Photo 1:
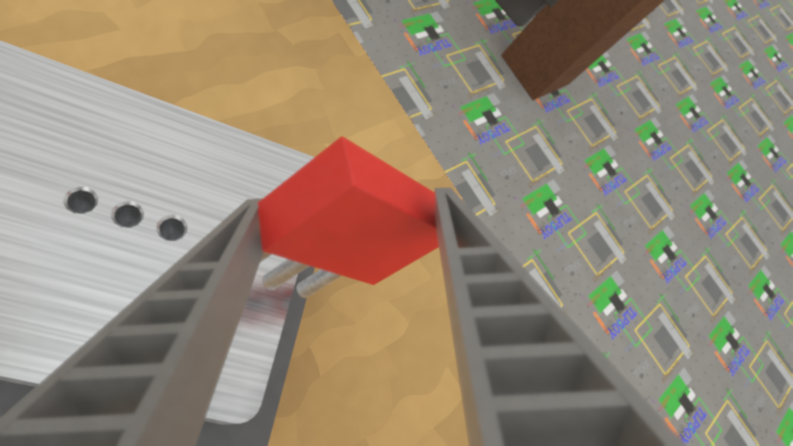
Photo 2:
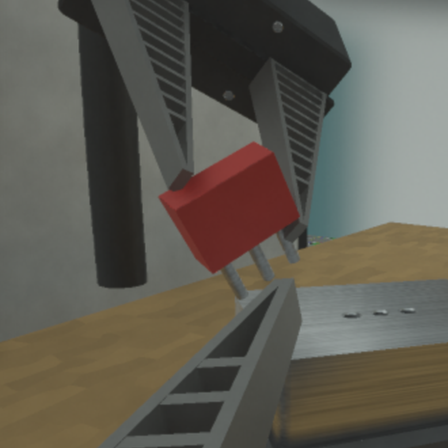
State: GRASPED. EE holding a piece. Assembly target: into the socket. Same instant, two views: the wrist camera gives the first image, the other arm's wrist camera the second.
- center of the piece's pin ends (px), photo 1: [269, 282]
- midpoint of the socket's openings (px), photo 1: [127, 214]
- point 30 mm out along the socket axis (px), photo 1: [117, 164]
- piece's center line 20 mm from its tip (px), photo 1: [321, 247]
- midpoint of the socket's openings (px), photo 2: [380, 312]
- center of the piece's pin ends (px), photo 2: [268, 277]
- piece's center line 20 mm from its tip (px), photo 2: [248, 237]
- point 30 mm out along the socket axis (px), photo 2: [383, 238]
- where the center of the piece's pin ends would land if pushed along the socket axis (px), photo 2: [269, 312]
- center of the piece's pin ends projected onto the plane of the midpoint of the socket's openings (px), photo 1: [260, 294]
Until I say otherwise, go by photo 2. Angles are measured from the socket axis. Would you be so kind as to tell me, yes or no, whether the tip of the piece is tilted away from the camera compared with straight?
Yes
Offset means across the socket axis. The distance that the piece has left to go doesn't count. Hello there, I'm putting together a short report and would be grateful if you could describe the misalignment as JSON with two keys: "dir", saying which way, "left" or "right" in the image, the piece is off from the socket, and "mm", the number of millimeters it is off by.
{"dir": "left", "mm": 42.9}
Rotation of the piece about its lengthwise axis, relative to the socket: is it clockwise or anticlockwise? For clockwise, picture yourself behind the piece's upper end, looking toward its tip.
anticlockwise
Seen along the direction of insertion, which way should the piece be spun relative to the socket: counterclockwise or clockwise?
It should be spun clockwise.
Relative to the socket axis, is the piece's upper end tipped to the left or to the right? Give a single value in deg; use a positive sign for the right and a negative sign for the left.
-17
